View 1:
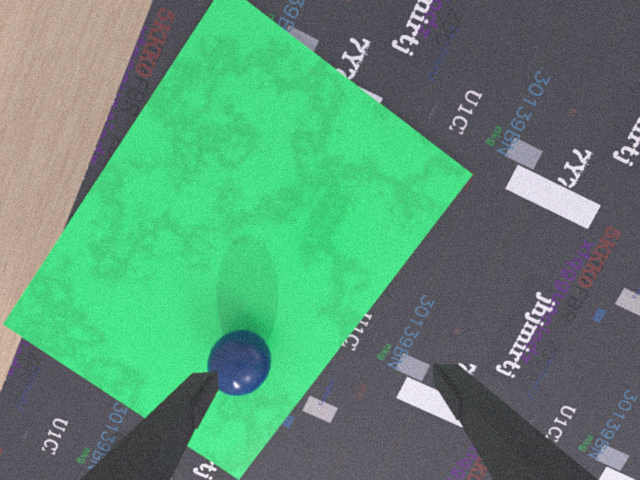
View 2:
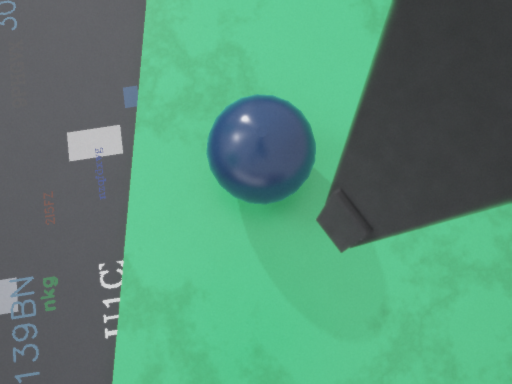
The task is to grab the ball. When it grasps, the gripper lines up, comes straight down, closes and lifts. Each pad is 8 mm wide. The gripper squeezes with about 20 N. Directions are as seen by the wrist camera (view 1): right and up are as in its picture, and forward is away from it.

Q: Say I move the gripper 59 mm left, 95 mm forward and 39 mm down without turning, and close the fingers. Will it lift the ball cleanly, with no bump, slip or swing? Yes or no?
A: No
